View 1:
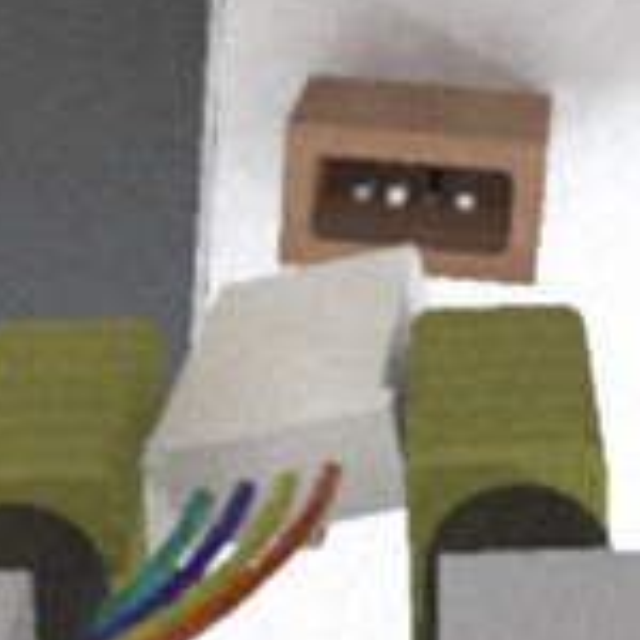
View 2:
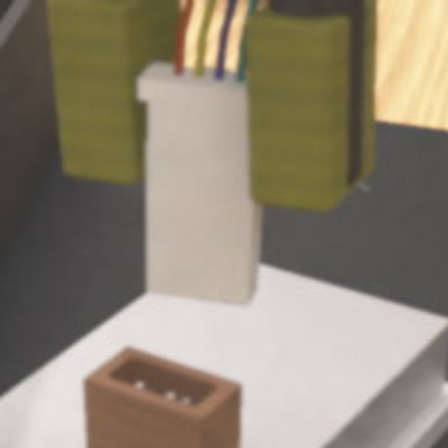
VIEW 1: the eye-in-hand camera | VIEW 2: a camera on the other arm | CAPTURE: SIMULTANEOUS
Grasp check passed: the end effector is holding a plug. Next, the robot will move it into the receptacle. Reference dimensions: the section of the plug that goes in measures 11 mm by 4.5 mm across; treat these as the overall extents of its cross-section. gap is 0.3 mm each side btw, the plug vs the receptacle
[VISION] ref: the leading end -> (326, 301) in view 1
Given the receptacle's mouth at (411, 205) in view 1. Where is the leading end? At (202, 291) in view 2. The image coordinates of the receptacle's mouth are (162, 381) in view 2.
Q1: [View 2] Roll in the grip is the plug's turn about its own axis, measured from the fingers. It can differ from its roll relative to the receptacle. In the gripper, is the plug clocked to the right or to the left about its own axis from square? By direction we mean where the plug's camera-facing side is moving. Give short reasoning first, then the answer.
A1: Across its leading end, its midline runs from (151, 284) to (253, 299)
Square in the fingers, that would run from (155, 280) to (250, 303)
So it's rolled about 12° to the right
Final answer: Right

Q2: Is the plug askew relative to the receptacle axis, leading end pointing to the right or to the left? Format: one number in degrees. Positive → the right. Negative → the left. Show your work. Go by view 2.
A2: Leading end at (202, 291)
20 mm back along its center line: (208, 101)
If it were straight, that would be at (204, 103)
The difference has a component of 3.8 px to the right
At about 10.41 px/mm, that's 3.8 / 10.41 = 0.4 mm
Its tail end leans asin(0.4 / 20) = 1° that way, so its leading end points to the left
Final answer: -1

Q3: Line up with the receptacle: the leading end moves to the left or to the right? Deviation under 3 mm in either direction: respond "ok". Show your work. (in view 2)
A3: Leading end at (202, 291), receptacle at (162, 381)
Gap along the axis ≈ 10.7 mm
Pushed straight in, it lands at (201, 380)
Its miss has a component of 38.8 px to the right
Scale that way ≈ 9.23 px/mm
Offset = 38.8 / 9.23 = 4.2 mm
Final answer: Left

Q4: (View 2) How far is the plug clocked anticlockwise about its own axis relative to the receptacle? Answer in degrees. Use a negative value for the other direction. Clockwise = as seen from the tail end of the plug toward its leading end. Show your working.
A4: Across its leading end, its midline runs from (151, 284) to (253, 299)
Matched to the receptacle, that would run from (158, 278) to (247, 305)
So it's rolled about 18° anticlockwise
Final answer: 18

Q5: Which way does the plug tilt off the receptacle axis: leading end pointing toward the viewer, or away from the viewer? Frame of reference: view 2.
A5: Toward

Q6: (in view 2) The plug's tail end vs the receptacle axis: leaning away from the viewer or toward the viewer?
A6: Away

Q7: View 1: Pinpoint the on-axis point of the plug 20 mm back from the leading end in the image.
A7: (274, 463)

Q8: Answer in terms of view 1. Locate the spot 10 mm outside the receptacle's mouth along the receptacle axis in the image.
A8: (395, 261)

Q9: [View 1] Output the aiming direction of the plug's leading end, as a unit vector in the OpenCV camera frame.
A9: [0.05, -0.19, 0.98]

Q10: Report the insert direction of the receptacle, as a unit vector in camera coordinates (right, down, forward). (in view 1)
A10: [0.05, -0.15, 0.99]

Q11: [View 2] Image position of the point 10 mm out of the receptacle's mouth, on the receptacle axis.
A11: (162, 298)

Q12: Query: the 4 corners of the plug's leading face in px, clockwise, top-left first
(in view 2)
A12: (157, 275), (258, 289), (249, 308), (145, 293)

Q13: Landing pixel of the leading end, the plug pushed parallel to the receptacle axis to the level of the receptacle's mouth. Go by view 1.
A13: (348, 239)
